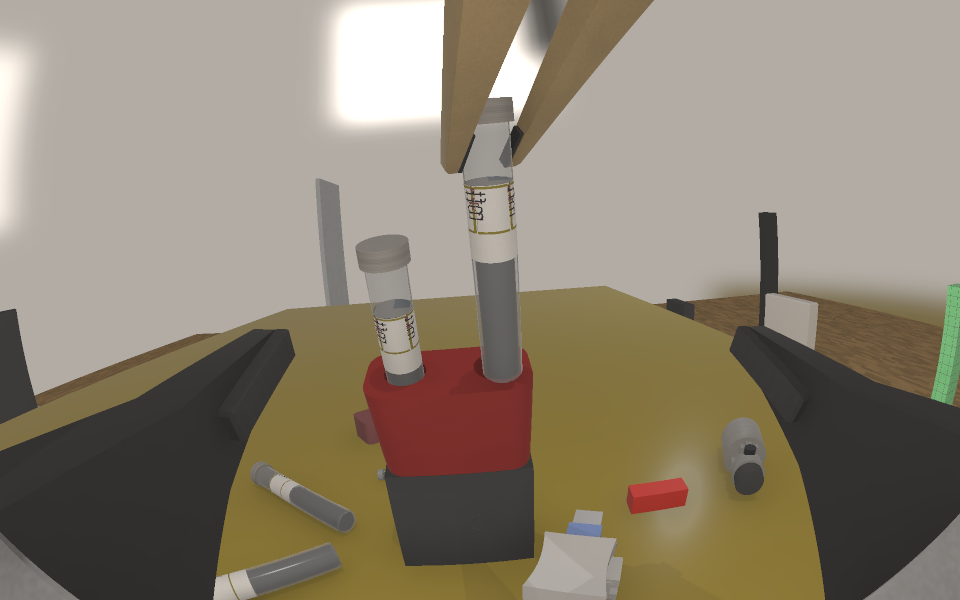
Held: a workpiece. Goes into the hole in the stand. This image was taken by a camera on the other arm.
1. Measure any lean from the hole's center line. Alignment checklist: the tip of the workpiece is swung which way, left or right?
right
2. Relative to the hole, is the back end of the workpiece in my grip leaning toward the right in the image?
No
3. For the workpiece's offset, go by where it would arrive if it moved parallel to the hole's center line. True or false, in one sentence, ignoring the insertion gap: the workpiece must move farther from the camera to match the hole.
True, it must move farther from the camera.
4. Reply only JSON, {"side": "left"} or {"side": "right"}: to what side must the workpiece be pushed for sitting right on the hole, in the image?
{"side": "left"}
